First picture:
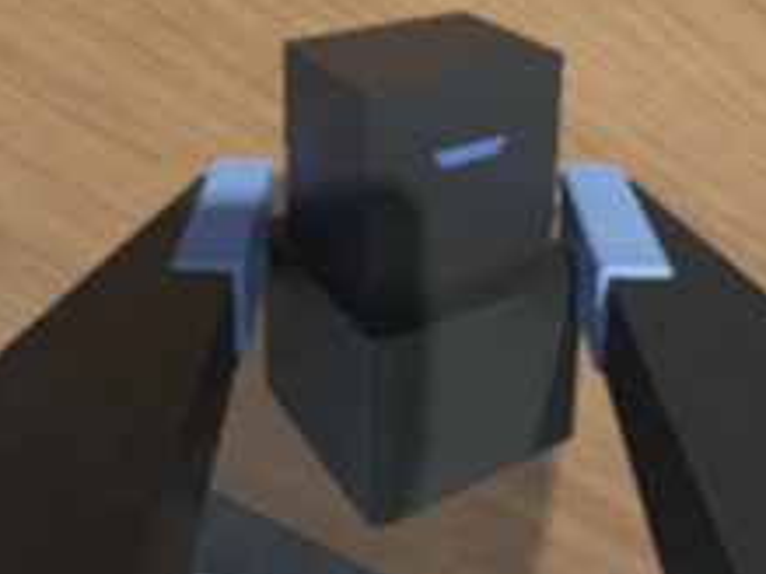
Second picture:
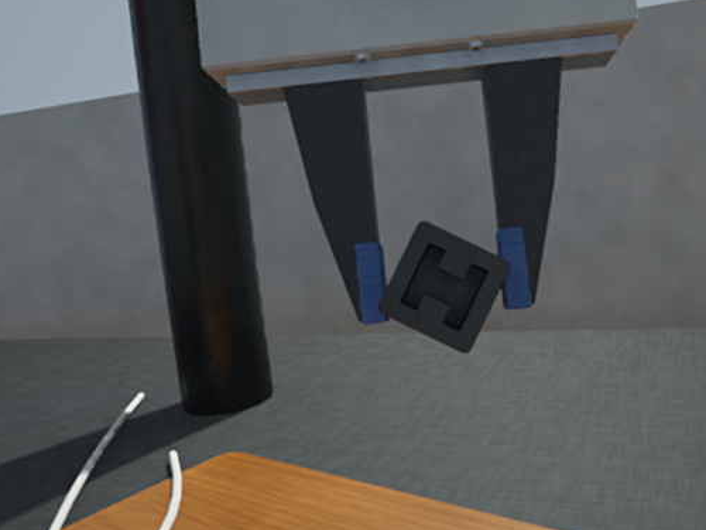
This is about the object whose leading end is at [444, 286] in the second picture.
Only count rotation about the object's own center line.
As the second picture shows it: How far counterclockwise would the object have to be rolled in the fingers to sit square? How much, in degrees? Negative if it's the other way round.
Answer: 32
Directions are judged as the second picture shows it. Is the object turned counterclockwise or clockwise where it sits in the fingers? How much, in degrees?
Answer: Clockwise, 32°
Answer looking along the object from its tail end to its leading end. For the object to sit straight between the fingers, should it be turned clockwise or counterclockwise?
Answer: Clockwise
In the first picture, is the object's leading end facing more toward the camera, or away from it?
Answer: Away
